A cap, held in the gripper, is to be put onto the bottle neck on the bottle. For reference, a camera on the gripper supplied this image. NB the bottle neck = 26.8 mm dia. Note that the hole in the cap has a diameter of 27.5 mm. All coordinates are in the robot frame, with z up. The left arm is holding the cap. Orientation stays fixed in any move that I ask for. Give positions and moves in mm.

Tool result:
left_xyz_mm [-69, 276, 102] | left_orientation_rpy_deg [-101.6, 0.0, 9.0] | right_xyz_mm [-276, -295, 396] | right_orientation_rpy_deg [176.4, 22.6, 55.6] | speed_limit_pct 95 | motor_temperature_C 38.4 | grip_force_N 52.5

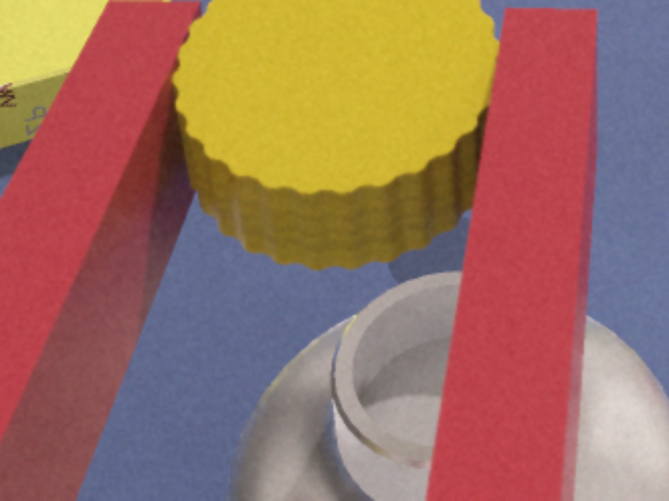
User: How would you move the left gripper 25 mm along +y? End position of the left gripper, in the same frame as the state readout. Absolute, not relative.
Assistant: [-69, 301, 102]
